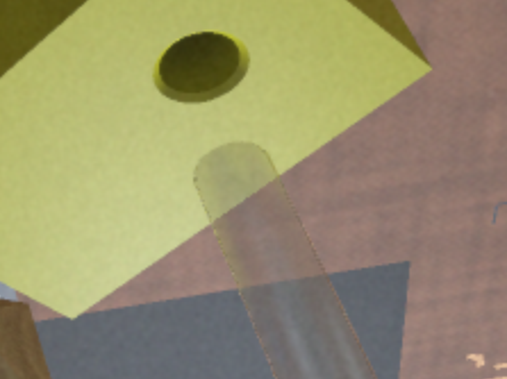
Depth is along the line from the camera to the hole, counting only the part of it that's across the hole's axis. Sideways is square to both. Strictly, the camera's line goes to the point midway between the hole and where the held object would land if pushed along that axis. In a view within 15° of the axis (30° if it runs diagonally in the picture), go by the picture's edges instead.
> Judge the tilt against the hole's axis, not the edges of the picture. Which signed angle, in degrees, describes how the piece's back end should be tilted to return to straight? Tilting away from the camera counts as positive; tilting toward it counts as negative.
-8°
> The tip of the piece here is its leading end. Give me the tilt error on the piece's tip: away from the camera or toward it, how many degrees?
Toward the camera, 8°
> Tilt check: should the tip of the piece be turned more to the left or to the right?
right
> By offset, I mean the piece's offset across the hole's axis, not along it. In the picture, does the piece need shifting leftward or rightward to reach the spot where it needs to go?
It needs shifting rightward.
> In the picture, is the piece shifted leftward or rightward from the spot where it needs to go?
It's shifted leftward.
